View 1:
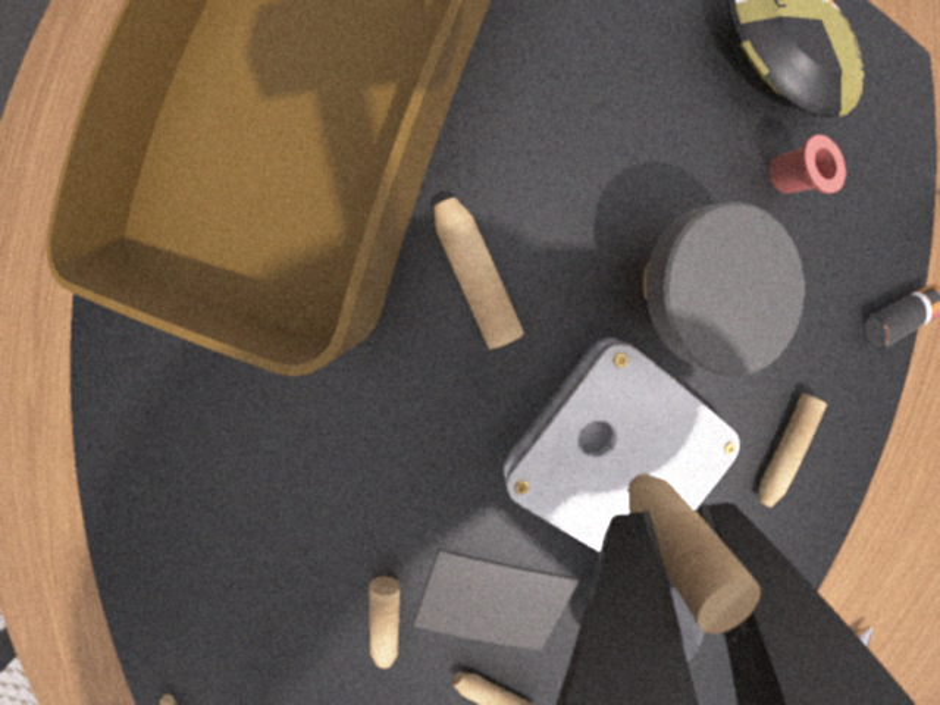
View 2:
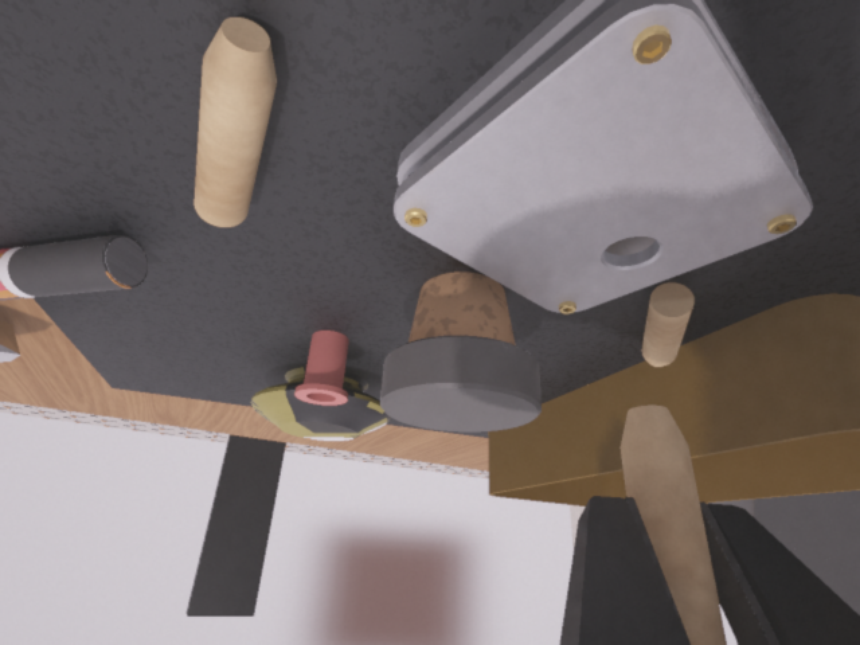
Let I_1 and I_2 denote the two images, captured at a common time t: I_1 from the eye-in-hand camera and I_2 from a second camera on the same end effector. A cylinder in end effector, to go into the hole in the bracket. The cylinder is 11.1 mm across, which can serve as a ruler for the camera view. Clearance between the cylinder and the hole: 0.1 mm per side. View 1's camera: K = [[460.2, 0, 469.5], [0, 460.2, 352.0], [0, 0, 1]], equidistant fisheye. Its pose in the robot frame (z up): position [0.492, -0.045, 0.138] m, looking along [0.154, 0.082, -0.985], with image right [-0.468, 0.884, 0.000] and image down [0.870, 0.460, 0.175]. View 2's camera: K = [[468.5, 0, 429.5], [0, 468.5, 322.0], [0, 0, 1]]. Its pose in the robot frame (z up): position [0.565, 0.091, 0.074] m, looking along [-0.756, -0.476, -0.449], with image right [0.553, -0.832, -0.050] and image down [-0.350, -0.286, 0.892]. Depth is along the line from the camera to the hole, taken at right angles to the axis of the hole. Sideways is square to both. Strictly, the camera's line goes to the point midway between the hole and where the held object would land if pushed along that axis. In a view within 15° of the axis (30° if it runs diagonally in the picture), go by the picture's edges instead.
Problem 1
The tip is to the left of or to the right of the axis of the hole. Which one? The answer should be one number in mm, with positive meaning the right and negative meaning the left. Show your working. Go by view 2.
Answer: Tip at (647, 410), hole at (631, 254)
Gap along the axis ≈ 34.3 mm
Pushed straight in, it lands at (622, 256)
Its miss has a component of 8.9 px to the left
Scale that way ≈ 5.04 px/mm
Offset = 8.9 / 5.04 = 1.8 mm
So: -1.8

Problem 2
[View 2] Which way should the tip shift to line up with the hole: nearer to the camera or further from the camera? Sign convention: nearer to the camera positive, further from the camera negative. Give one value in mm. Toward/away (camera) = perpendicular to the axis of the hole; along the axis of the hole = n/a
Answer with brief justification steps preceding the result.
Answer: View 2: tip at (647, 410), hole at (631, 254)
View 1: tip at (641, 486), hole at (597, 439)
Let g be the gap along the axis, d the offset away from view 2's camera, and s the offset to the right in view 2
s ≈ -1.8 mm
In view 2 it looks 28.9 mm out along the axis: 0.84 g + 0.55 d + 0.01 s = 28.9
In view 1 it looks 15.1 mm out along the axis: 0.44 g - 0.89 d - 0.11 s = 15.1
Solving: g = 34.3 mm, d = 0.2 mm
So: 0.2

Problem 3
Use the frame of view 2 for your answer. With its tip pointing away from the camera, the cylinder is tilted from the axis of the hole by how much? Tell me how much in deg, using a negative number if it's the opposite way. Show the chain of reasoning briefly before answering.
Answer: If it were straight, the cylinder would be seen about 74° from end-on
It's seen about 74° from end-on
Its rear end leans 74 - 74 = 0°
So: 0
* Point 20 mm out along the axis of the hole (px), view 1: (617, 467)
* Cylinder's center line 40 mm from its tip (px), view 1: (719, 593)
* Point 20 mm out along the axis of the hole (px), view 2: (645, 338)
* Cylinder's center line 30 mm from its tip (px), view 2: (678, 598)
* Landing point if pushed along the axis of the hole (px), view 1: (602, 436)
